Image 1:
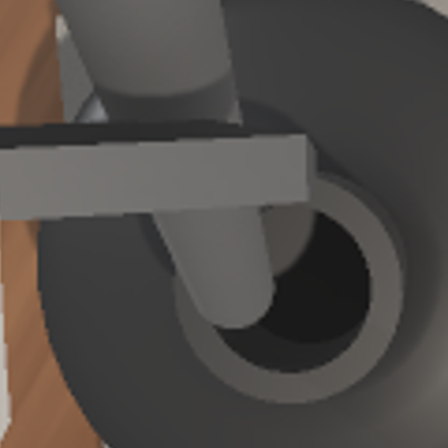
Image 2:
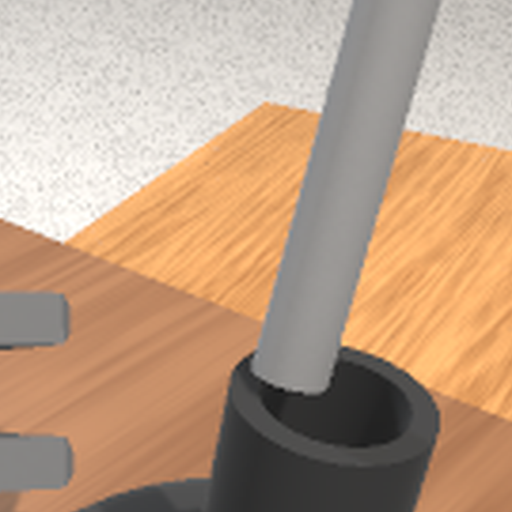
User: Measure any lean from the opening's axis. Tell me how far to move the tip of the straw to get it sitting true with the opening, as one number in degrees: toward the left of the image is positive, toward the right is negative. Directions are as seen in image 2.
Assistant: -2°

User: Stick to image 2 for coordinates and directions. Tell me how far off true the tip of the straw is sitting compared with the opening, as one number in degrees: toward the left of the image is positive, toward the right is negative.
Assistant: 2°

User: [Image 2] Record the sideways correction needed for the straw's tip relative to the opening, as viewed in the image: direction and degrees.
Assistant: Right, 2°

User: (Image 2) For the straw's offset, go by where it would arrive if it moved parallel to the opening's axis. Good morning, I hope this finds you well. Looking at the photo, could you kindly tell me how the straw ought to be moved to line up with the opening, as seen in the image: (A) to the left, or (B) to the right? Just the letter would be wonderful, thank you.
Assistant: B

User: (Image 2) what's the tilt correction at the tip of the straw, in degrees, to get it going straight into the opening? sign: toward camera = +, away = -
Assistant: -14°

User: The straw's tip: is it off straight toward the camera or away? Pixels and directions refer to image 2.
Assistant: Toward, by 14°.
